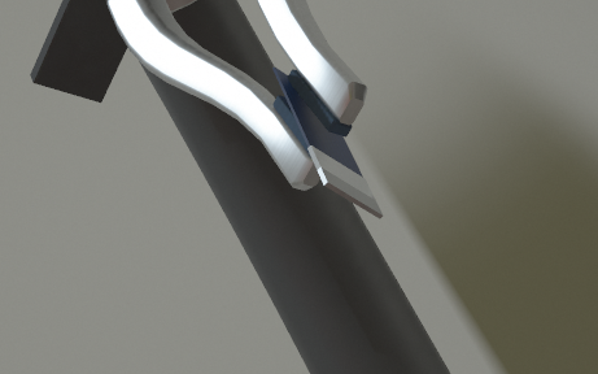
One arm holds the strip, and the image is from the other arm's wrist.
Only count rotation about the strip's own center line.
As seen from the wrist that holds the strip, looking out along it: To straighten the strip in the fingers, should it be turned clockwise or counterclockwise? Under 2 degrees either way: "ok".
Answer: clockwise
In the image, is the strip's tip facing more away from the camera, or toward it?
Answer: toward
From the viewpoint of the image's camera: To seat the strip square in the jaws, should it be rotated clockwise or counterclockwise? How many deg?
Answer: 13 degrees counterclockwise
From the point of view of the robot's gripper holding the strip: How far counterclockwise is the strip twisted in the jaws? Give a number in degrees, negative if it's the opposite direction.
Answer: 13
